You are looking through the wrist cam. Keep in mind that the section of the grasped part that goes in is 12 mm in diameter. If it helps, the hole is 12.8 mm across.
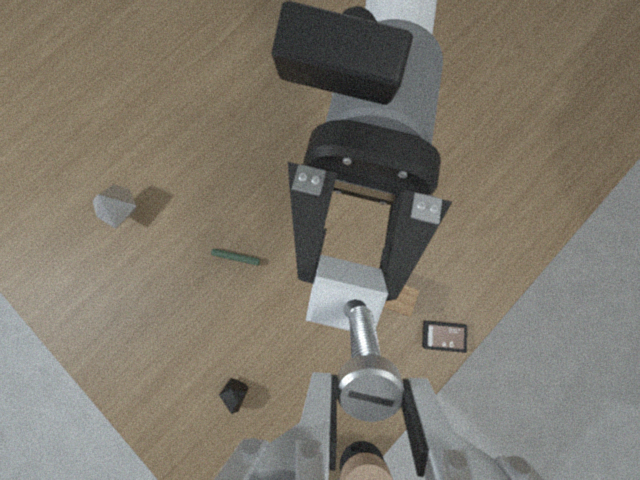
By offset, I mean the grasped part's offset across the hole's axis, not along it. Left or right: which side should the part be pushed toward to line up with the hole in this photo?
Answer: left
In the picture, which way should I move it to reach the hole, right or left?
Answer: left
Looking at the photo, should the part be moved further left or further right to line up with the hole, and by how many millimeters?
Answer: Further left, 2.5 mm
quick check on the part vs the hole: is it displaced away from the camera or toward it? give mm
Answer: toward the camera, 3.1 mm
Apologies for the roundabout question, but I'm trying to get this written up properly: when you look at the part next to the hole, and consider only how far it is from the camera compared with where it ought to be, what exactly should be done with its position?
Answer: Move it farther from the camera
